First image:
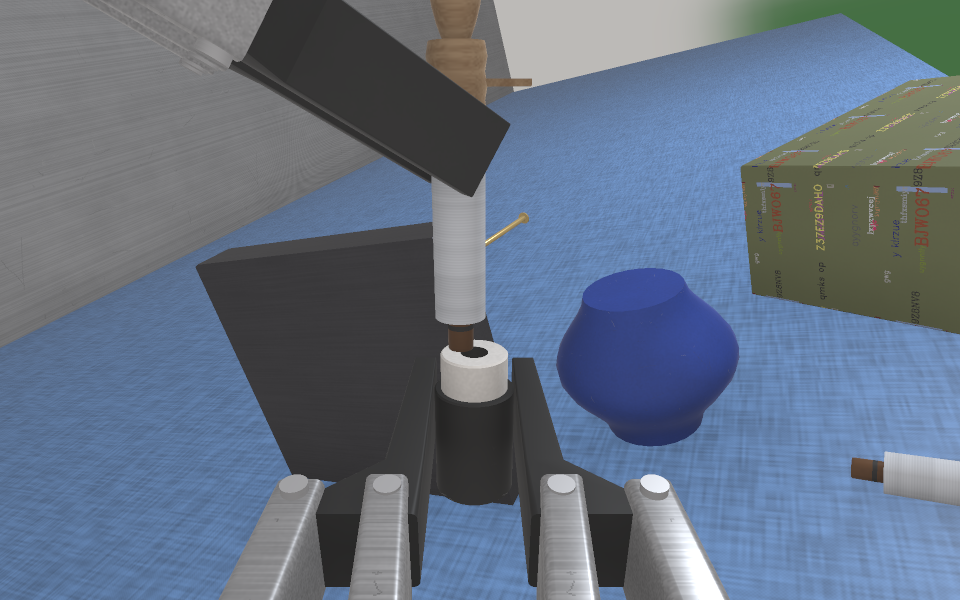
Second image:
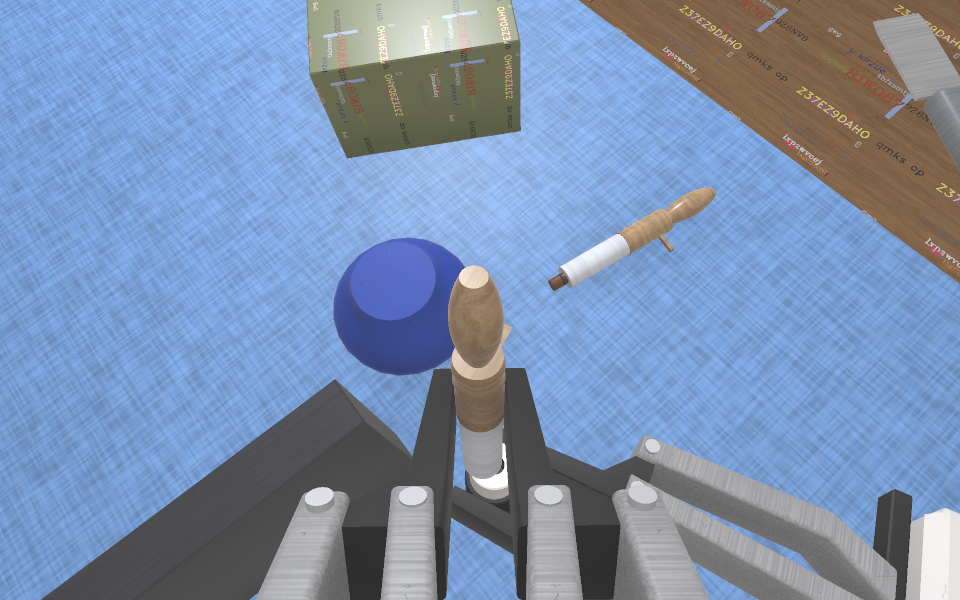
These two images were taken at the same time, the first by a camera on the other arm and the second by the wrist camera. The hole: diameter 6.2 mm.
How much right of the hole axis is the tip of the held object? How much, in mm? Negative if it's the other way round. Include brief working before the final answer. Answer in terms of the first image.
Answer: Tip at (461, 347), hole at (474, 352)
Gap along the axis ≈ 0.2 mm
Pushed straight in, it lands at (461, 348)
Its miss has a component of 13.3 px left
Scale that way ≈ 4.48 px/mm
Offset = 13.3 / 4.48 = 3.0 mm
Answer: -3.0
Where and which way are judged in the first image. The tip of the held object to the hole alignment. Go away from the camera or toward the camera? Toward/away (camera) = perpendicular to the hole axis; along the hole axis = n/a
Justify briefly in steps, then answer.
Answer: The first image: tip at (461, 347), hole at (474, 352)
The second image: tip at (483, 470), hole at (494, 464)
Let g be the gap along the axis, d the offset away from the first image's camera, and s the offset to the right in the first image
s ≈ -3.0 mm
In the first image it looks 1.1 mm out along the axis: 0.91 g + 0.41 d = 1.1
In the second image it looks -3.2 mm across the axis (right is positive): -0.92 d + 0.38 s = -3.2
Solving: g = 0.2 mm, d = 2.2 mm
Answer: Toward
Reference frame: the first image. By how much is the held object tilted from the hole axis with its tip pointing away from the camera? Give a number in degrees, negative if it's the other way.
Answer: -1
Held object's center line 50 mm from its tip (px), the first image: (457, 114)
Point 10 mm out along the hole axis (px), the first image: (474, 309)
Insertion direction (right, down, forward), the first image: [0.00, 0.94, 0.33]
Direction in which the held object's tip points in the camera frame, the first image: [0.01, 0.95, 0.32]
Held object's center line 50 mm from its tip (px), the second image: (479, 388)
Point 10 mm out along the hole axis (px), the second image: (494, 451)
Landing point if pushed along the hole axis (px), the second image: (483, 470)
